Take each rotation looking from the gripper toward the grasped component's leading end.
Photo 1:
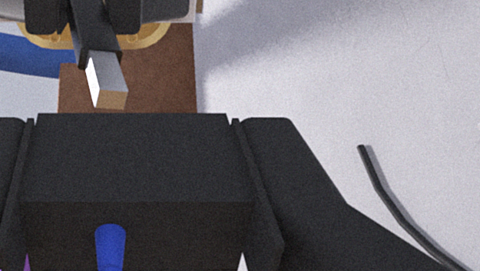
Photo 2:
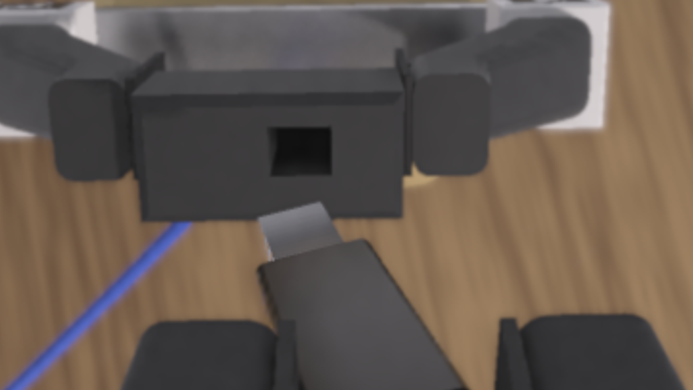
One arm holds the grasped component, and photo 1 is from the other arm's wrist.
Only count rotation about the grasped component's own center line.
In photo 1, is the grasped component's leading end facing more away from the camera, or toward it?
toward

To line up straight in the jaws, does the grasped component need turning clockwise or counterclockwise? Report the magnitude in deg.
clockwise, 11 deg
